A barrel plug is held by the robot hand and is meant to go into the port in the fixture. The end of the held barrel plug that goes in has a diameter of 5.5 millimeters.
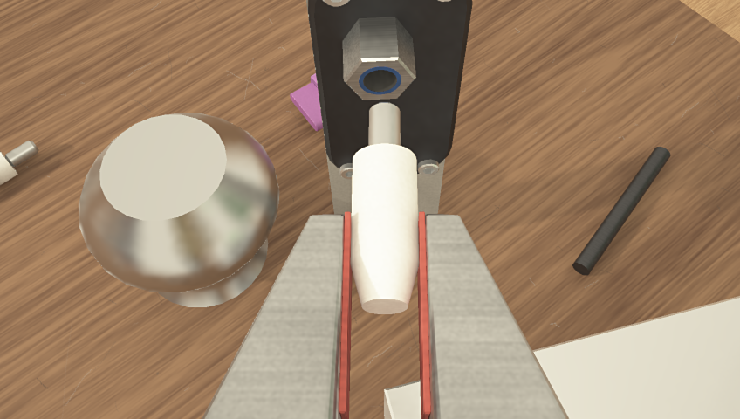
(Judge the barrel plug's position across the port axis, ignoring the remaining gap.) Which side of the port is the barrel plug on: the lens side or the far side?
the lens side
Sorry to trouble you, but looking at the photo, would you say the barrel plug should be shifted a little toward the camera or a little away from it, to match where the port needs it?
away
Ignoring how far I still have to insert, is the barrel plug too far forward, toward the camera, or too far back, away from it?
It's too far forward.
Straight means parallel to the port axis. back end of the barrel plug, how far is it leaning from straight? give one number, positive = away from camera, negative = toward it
+2°
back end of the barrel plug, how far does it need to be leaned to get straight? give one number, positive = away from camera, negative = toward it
-2°
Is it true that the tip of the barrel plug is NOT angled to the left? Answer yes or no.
yes
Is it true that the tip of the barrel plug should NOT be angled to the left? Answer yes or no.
no
